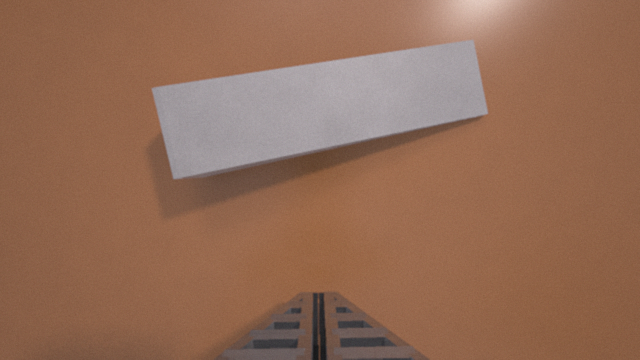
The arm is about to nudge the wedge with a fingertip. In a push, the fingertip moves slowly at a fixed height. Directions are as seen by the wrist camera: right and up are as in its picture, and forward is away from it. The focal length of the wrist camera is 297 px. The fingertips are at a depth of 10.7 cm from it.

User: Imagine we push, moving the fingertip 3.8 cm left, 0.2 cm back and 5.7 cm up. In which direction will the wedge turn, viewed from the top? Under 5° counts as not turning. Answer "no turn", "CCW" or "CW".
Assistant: CW

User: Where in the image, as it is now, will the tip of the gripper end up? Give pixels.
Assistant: (212, 140)

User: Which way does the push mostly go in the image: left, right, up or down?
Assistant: up
